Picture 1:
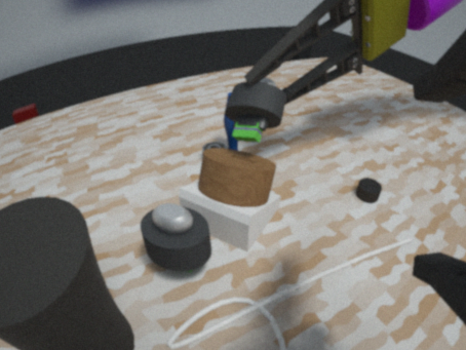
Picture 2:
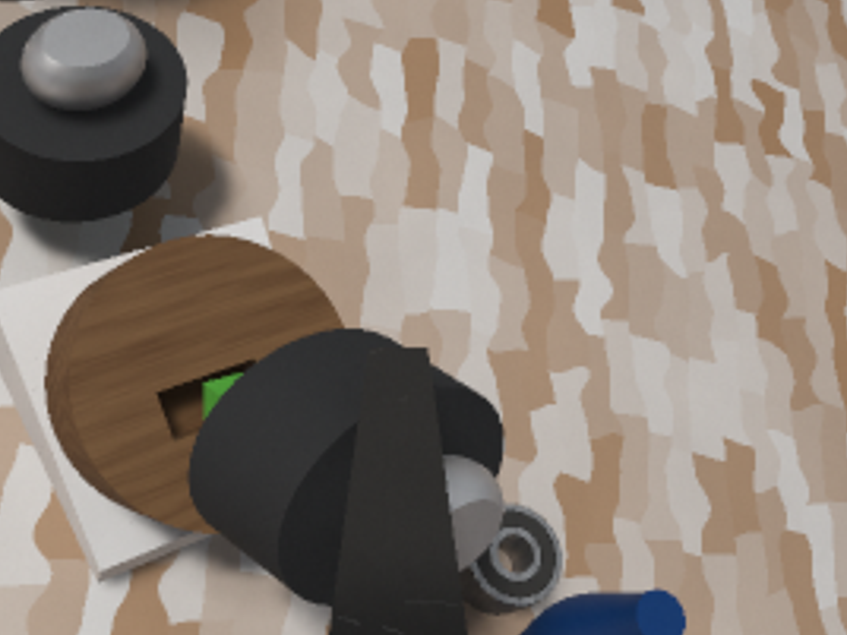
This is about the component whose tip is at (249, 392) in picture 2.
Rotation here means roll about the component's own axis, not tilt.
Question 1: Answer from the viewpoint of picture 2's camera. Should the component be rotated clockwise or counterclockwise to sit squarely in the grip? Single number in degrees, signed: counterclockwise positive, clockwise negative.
8

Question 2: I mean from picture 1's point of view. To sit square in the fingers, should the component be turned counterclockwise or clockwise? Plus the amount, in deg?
Clockwise, 8°

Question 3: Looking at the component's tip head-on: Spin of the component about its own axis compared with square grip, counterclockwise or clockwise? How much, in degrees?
Counterclockwise, 8°
